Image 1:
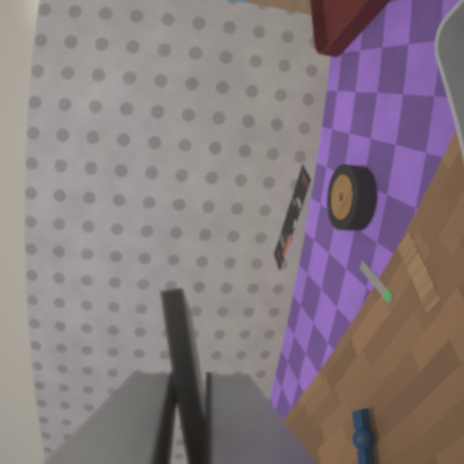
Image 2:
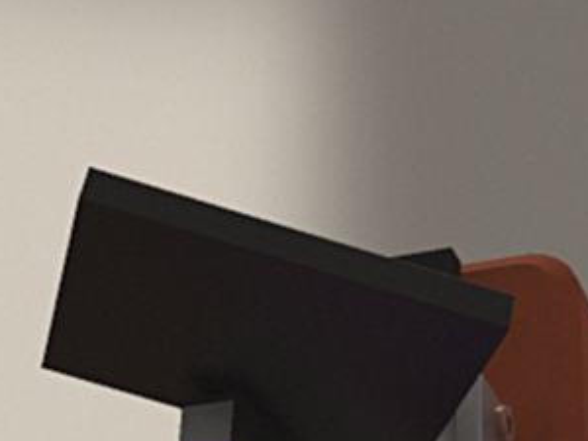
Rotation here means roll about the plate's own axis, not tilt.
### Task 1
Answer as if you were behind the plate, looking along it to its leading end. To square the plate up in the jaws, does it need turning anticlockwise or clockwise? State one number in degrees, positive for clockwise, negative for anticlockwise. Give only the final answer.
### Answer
9

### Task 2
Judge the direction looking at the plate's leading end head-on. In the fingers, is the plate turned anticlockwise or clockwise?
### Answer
Clockwise
